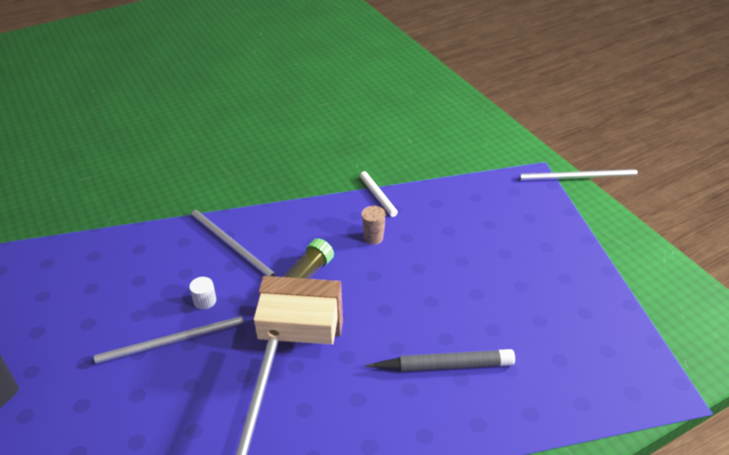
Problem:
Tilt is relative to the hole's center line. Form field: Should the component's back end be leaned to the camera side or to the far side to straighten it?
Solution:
The back end should be leaned 2.3° to the far side.
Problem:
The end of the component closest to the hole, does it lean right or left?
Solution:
It leans right.
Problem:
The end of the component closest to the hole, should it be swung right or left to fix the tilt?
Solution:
It should be swung left.
